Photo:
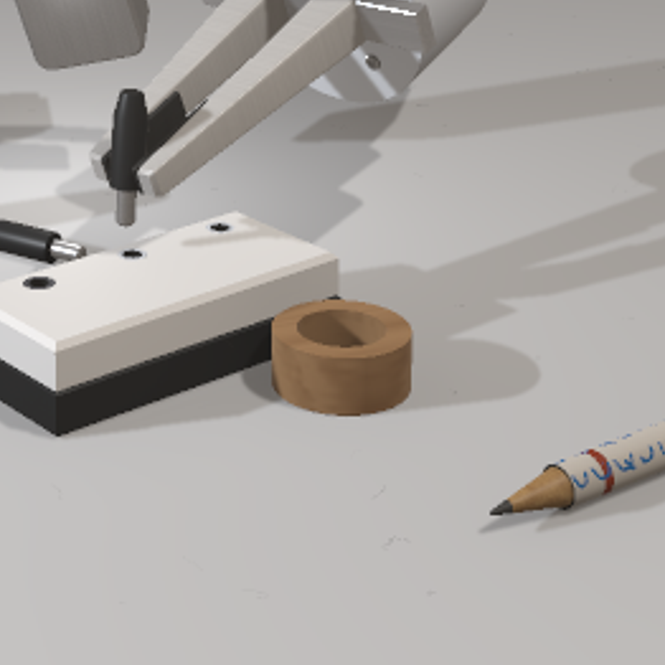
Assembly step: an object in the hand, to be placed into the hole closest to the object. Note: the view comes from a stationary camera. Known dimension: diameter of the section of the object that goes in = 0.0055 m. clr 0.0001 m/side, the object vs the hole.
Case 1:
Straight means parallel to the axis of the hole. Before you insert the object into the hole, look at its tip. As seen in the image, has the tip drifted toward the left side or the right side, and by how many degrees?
The left side, 4 degrees
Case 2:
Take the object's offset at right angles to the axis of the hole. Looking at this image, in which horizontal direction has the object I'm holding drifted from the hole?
To the left.
